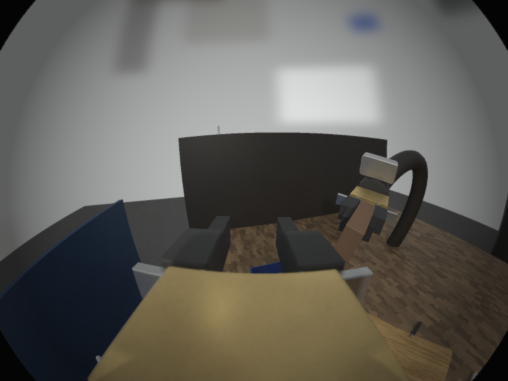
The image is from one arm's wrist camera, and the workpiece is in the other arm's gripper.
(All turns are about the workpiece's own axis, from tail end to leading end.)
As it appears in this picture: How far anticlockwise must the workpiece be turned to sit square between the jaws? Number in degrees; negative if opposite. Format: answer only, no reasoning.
8
